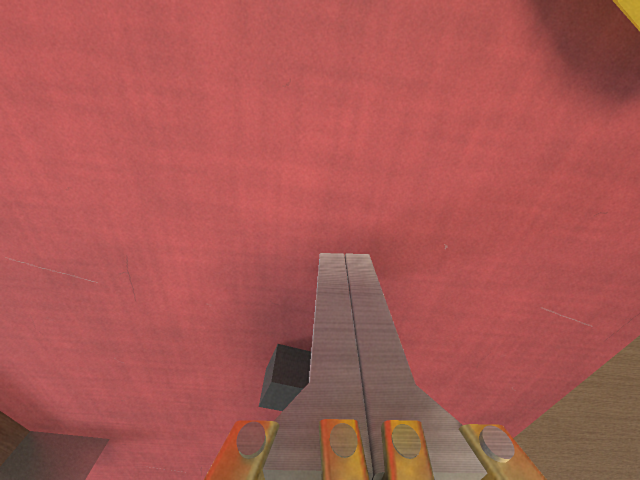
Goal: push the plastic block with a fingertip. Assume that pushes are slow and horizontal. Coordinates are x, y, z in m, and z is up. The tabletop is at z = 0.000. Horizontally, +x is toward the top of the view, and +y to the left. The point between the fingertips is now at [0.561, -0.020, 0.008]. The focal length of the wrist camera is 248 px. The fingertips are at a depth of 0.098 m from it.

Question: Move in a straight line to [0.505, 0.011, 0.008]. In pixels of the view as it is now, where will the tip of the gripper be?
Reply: [276, 362]

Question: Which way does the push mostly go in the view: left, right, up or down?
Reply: down

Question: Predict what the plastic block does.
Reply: It slides, and turns counterclockwise by about 20° (seen from above).
